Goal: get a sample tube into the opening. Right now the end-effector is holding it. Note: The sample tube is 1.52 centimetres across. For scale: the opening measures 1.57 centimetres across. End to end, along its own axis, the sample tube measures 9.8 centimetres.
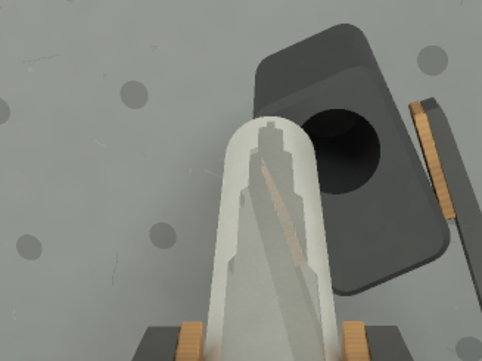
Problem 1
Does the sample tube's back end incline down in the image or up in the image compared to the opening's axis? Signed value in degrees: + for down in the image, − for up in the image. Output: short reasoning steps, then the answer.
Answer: Tip at (270, 158)
50 mm back along its center line: (271, 262)
If it were straight, that would be at (270, 251)
The difference has a component of 11.3 px down in the image
At about 7.12 px/mm, that's 11.3 / 7.12 = 1.6 mm
Its back end leans asin(1.6 / 50) = 2° that way, so its tip points up in the image
=> 2
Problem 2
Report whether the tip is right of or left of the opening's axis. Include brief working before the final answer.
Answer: Tip at (270, 158), opening at (336, 151)
Gap along the axis ≈ 11.5 mm
Pushed straight in, it lands at (270, 142)
Its miss has a component of 66.2 px left
Scale that way ≈ 5.64 px/mm
Offset = 66.2 / 5.64 = 11.7 mm
=> Left
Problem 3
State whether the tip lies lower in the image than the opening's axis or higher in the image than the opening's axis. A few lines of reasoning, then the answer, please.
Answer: Tip at (270, 158), opening at (336, 151)
Gap along the axis ≈ 11.5 mm
Pushed straight in, it lands at (270, 142)
Its miss has a component of 9.9 px up in the image
Scale that way ≈ 5.49 px/mm
Offset = 9.9 / 5.49 = 1.8 mm
=> Higher
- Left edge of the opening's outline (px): (292, 152)
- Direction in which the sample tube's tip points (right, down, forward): [-0.03, -0.34, 0.94]
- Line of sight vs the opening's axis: 14 degrees
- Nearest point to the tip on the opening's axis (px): (339, 168)
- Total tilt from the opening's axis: 2 degrees
